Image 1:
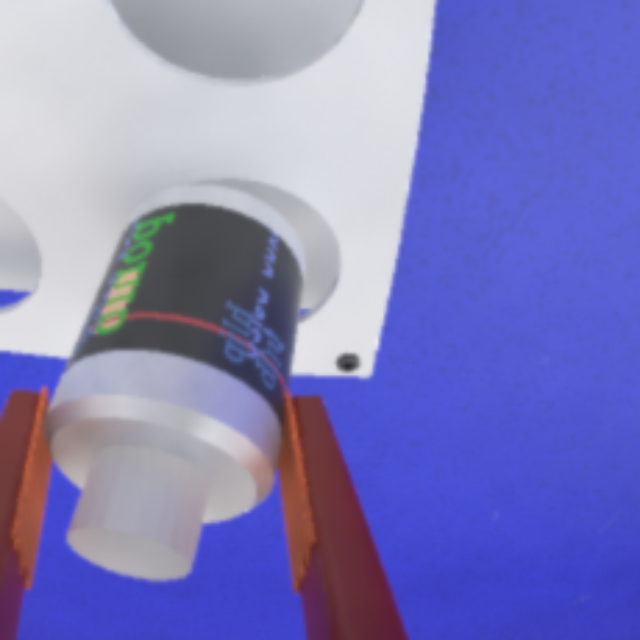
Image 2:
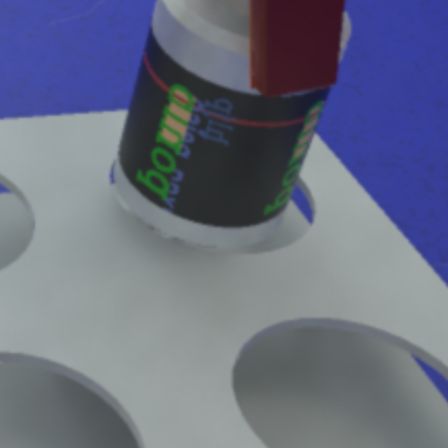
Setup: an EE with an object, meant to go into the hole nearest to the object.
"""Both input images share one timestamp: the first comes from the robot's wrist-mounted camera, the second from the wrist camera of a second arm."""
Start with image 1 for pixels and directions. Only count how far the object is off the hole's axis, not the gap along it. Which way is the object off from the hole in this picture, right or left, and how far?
Left, 3.7 mm
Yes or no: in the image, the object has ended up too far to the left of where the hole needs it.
Yes
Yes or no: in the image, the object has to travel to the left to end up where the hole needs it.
No
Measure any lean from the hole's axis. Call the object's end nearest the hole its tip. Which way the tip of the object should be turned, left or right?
It should be turned to the left.
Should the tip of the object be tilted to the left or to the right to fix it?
The tip should be tilted to the left.
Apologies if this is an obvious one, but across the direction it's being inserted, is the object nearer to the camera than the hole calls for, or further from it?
nearer
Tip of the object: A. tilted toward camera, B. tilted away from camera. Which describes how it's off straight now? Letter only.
A
